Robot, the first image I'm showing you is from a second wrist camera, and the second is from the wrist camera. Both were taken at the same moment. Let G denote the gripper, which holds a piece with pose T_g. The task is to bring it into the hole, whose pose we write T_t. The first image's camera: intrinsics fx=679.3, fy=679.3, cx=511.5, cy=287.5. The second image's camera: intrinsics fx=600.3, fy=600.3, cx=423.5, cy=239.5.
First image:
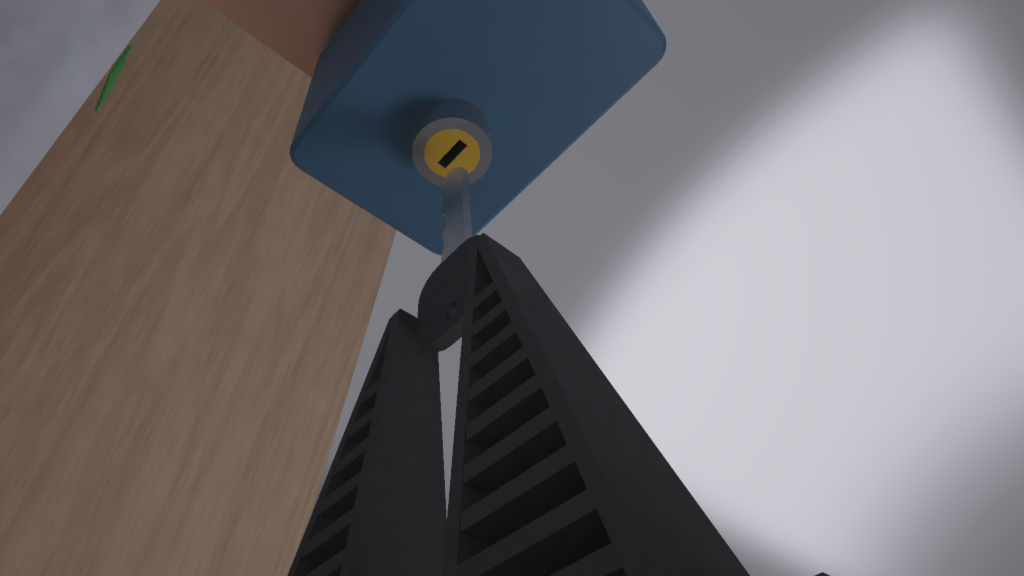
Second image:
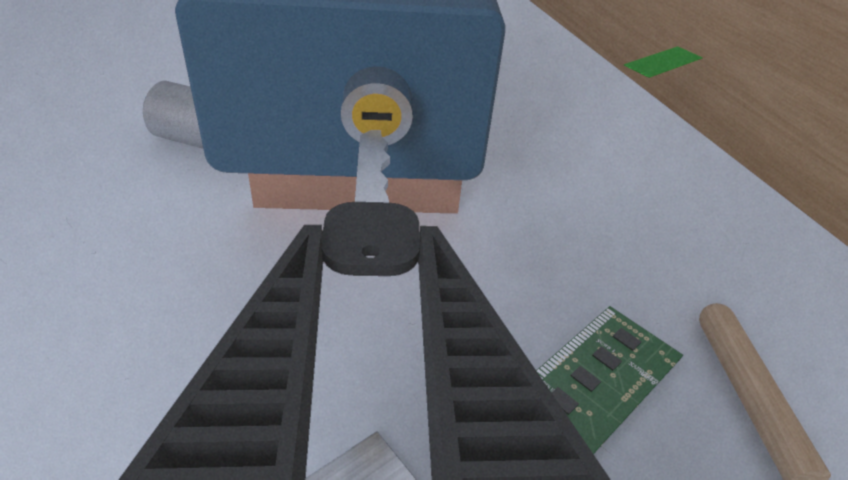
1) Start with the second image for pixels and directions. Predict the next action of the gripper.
It's lined up and straight, so guide it straight in.
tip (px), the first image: (453, 174)
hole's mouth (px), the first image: (452, 154)
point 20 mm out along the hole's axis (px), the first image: (453, 197)
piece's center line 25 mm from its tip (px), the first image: (455, 234)
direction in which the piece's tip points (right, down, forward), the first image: [-0.08, -0.66, 0.74]
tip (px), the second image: (375, 133)
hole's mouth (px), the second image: (376, 116)
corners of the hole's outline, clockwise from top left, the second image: (361, 111), (392, 112), (392, 120), (361, 119)
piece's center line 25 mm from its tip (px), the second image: (373, 186)
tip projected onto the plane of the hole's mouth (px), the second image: (376, 116)
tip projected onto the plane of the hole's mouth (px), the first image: (452, 154)
